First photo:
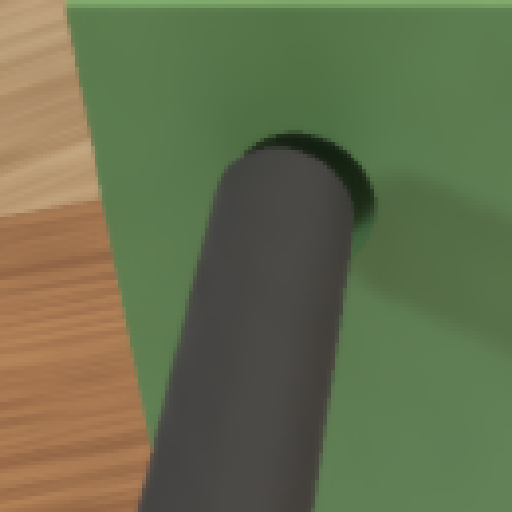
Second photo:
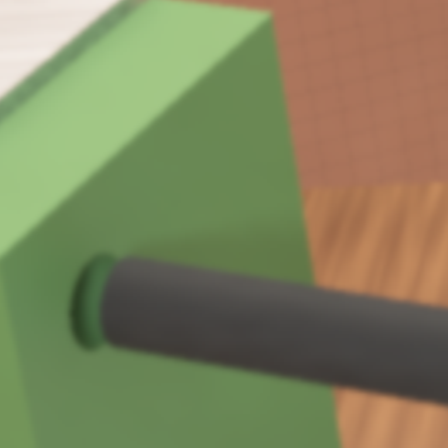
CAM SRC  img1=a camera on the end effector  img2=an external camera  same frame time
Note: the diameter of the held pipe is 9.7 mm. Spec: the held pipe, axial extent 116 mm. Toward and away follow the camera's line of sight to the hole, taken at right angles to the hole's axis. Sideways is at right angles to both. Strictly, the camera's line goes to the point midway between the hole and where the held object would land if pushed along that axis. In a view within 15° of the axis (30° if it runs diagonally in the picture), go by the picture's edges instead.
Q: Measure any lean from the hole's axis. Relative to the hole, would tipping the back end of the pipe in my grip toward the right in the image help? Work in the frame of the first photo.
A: No
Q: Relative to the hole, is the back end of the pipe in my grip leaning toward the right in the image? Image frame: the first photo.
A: Yes
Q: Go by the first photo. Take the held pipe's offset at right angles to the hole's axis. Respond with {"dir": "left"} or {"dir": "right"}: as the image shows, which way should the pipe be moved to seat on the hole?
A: {"dir": "right"}
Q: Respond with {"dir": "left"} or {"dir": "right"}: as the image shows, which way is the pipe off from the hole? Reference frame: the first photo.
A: {"dir": "left"}
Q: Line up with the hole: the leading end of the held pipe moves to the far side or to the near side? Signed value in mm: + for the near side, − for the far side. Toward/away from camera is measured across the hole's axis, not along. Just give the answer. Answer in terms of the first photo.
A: -0.8
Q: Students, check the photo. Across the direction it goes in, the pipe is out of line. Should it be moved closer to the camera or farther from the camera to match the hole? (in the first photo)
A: Farther
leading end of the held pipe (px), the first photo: (283, 215)
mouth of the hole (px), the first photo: (303, 203)
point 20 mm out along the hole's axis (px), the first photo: (265, 347)
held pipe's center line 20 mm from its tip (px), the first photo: (255, 364)
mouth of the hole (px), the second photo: (97, 301)
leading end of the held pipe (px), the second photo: (124, 302)
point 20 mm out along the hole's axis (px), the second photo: (255, 333)
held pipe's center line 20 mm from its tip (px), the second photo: (288, 330)
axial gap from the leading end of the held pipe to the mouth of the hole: 4.1 mm
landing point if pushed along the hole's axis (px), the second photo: (92, 295)
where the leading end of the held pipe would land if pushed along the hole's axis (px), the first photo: (291, 187)
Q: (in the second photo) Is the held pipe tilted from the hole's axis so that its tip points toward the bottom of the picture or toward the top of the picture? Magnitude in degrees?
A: 1° down
